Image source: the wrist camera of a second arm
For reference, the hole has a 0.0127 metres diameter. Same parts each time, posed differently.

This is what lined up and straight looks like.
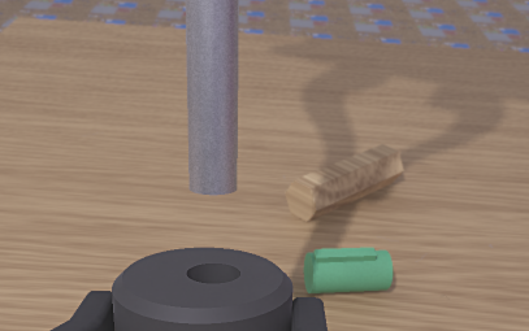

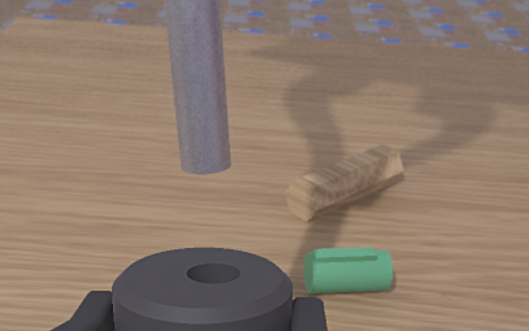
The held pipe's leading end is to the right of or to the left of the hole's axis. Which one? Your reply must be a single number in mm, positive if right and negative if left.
-1.5

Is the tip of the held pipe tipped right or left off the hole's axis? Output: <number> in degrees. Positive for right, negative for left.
4.2

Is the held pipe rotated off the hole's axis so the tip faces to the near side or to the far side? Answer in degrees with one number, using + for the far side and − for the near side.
5.2
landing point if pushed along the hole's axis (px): (207, 279)
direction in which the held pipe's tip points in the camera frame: [0.05, 0.87, 0.49]

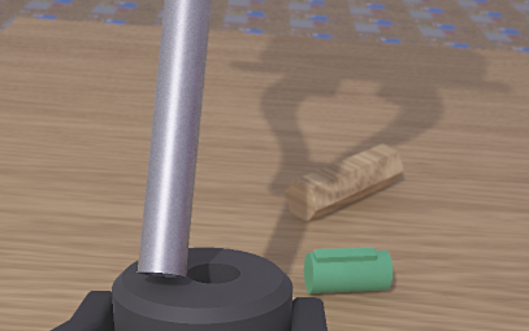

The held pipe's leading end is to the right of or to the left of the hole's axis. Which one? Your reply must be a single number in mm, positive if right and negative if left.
-11.8

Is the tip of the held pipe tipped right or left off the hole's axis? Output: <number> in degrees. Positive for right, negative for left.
-6.6

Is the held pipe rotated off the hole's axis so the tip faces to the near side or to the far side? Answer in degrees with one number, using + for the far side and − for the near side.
-27.3
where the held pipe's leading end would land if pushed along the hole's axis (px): (162, 285)
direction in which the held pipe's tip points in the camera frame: [-0.09, 0.99, -0.07]
